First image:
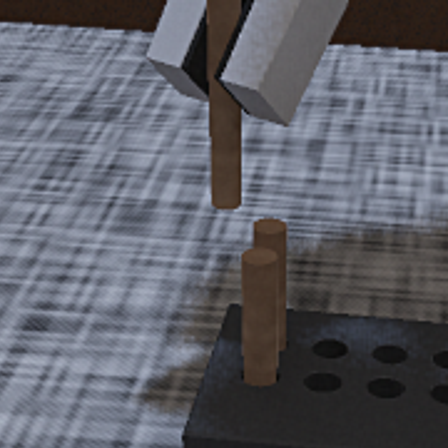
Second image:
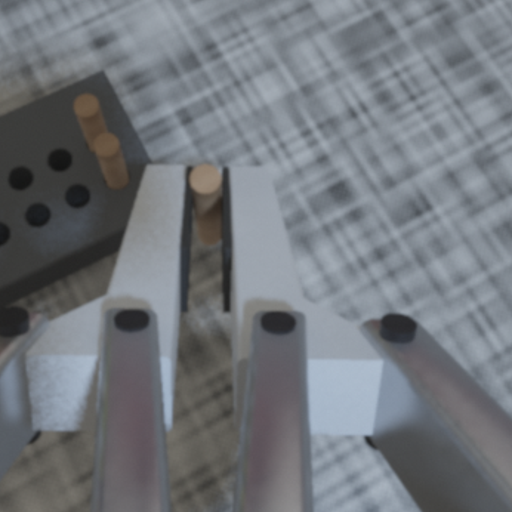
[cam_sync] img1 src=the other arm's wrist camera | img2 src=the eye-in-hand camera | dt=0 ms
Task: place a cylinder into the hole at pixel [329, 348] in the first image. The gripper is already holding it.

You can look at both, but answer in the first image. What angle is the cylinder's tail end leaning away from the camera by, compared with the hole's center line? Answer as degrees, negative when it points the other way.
-2

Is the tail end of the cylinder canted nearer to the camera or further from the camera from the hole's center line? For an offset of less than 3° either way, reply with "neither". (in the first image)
neither

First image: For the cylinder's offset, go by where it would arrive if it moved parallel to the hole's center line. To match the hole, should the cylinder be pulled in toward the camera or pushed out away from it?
Pulled in

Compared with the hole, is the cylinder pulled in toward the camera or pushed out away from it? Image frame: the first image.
Pushed out

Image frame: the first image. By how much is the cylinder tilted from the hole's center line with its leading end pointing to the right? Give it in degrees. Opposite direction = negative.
-1

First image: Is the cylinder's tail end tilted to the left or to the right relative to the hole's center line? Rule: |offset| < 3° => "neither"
neither
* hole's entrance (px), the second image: (77, 196)
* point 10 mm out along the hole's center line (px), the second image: (70, 182)
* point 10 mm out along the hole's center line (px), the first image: (332, 295)
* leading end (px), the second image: (210, 233)
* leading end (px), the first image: (226, 203)
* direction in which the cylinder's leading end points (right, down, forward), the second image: [0.02, 0.31, 0.95]
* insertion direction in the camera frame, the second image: [-0.01, 0.30, 0.95]
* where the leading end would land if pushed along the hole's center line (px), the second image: (209, 247)

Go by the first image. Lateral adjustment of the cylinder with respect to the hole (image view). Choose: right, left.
Right

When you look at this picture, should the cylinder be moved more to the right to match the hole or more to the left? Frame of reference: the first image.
right
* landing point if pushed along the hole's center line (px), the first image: (228, 266)
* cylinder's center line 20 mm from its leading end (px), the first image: (224, 90)
